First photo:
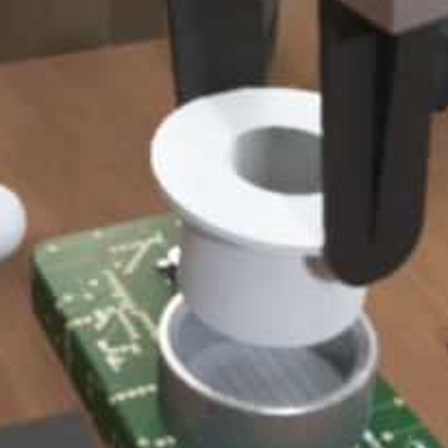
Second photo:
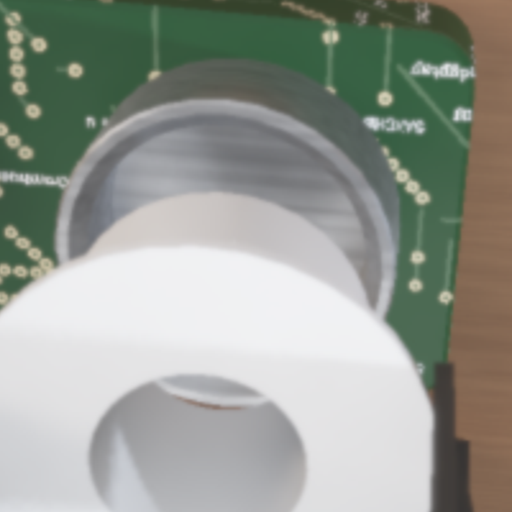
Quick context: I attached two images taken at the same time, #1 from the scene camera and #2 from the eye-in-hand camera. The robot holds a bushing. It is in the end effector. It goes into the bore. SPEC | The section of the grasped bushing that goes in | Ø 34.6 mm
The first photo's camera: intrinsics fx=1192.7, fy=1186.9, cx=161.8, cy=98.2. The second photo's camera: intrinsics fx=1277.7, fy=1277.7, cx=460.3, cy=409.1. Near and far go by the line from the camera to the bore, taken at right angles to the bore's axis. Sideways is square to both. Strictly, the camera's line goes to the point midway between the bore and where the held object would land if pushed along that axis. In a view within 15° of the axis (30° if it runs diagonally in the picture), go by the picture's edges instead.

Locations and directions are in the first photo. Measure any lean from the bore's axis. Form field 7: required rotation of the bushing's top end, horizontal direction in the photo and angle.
Left, 3°
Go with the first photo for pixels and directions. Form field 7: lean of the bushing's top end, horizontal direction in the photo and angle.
Right, 3°
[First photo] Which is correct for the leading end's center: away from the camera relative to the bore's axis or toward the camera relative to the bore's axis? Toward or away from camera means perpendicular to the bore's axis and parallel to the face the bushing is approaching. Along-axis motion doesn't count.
Toward
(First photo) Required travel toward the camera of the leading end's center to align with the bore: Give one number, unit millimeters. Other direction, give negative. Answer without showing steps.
-2.3
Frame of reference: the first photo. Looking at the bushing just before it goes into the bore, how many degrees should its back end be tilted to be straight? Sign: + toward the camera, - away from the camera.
-4°
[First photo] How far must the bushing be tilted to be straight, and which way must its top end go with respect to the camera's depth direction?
4 degrees, top end away from the camera
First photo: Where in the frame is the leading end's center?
[269, 280]
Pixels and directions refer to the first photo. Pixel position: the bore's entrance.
[267, 334]
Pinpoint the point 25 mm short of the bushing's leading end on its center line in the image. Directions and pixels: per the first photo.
[285, 170]
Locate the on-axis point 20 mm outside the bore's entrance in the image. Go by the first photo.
[274, 248]
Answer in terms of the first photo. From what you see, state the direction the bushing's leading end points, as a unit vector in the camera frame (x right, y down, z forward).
[-0.06, 0.85, 0.53]
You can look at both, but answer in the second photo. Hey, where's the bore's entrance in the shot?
[225, 265]
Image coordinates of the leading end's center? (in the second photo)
[221, 332]
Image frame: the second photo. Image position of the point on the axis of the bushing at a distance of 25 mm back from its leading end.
[201, 453]
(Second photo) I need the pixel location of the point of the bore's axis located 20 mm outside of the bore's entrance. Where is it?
[198, 343]
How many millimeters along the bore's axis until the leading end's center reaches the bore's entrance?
14.3 mm
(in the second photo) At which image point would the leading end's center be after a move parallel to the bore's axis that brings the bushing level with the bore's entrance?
[239, 277]
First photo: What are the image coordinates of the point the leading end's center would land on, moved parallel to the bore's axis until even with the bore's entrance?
[264, 341]
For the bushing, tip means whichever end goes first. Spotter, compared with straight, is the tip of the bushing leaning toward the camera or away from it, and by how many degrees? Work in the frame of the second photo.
Away from the camera, 2°
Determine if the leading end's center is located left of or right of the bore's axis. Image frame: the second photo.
Right
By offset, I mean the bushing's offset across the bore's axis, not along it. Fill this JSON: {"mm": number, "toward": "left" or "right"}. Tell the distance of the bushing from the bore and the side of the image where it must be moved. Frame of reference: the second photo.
{"mm": 2.1, "toward": "left"}
